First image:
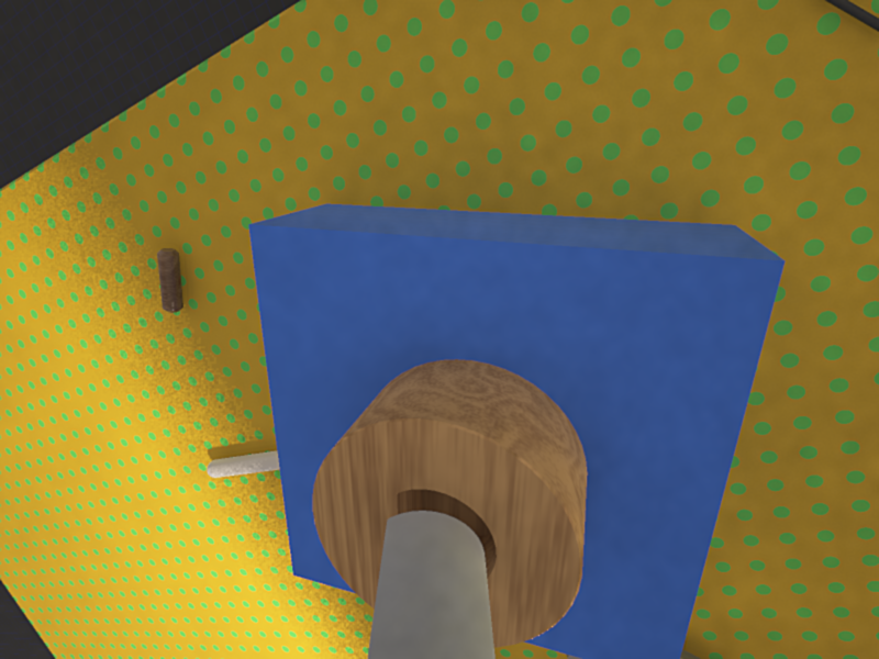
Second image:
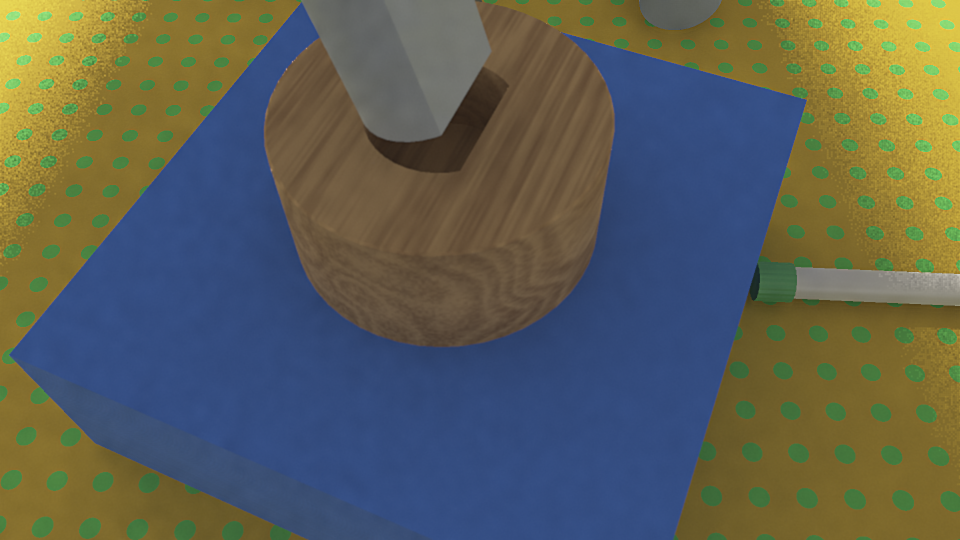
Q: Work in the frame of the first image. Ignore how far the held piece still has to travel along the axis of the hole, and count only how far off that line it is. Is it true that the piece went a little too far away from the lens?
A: No
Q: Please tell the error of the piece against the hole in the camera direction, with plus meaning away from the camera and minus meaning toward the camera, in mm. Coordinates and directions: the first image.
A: -4 mm
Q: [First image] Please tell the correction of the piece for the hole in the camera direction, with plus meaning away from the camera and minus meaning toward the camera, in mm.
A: +4 mm
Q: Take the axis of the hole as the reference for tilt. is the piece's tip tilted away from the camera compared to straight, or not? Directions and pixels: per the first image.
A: yes
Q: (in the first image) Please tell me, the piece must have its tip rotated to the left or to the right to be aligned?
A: To the right.
